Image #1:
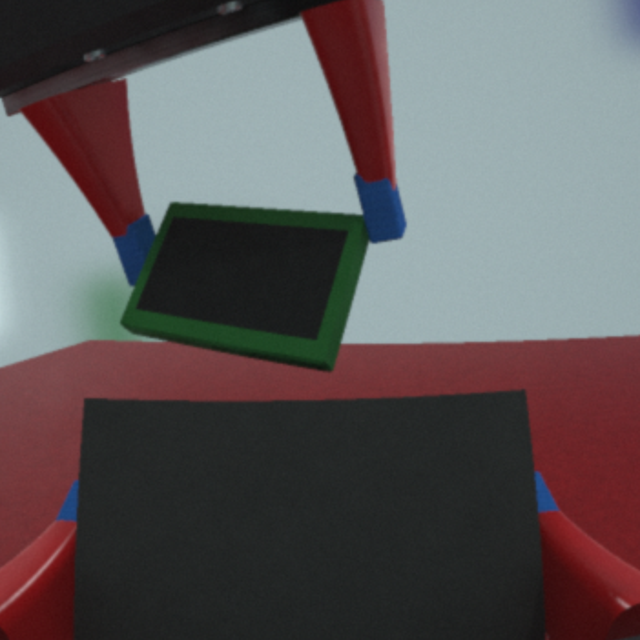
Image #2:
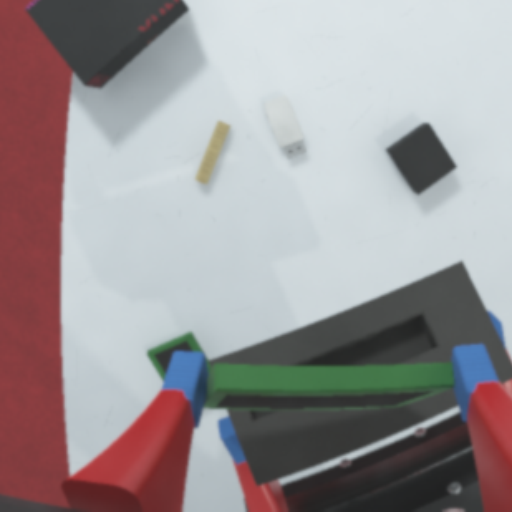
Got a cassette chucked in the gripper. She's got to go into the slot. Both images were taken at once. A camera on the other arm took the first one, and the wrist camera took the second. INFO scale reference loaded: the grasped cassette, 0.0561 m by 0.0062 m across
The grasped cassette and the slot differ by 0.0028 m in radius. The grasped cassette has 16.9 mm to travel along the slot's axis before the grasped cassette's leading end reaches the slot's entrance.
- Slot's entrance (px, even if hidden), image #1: (277, 424)
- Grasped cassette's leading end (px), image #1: (216, 348)
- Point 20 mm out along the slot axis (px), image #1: (276, 343)
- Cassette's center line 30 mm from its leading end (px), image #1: (256, 237)
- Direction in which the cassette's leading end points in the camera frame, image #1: [-0.28, 0.86, -0.43]
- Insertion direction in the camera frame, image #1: [0.02, 0.89, -0.46]
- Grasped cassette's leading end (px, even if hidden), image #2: (303, 399)
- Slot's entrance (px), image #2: (339, 368)
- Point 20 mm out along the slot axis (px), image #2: (340, 362)
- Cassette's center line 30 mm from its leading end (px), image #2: (333, 384)
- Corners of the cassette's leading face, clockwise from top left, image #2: (204, 389), (393, 389), (395, 405), (204, 406)
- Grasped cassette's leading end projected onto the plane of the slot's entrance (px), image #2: (305, 401)
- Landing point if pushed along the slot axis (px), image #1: (215, 419)
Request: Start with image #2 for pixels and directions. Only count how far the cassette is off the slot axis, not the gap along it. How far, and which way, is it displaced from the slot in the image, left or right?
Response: 11 mm left
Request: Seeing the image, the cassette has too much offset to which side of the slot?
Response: The left
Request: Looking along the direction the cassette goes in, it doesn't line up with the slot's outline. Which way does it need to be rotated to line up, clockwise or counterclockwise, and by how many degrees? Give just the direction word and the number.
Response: counterclockwise 20
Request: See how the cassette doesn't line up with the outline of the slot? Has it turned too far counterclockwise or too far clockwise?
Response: clockwise
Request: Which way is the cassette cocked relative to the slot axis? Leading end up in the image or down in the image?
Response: Down
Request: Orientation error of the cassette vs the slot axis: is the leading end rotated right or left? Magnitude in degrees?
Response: Left, 16°
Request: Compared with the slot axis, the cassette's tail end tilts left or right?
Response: Right
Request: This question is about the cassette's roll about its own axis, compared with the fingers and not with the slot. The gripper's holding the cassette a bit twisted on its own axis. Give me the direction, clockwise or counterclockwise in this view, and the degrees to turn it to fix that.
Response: Clockwise, 2°
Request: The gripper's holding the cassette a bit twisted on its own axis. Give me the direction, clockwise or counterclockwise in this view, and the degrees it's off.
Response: Counterclockwise, 2°
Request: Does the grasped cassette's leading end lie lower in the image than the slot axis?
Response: Yes
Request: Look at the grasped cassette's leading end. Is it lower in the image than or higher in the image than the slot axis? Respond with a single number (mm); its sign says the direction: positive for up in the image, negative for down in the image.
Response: -11
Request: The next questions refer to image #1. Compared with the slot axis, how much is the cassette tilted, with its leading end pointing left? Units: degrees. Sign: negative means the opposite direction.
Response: 17
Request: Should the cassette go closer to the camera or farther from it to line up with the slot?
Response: Farther
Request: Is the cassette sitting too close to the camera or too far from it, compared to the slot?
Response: Too close
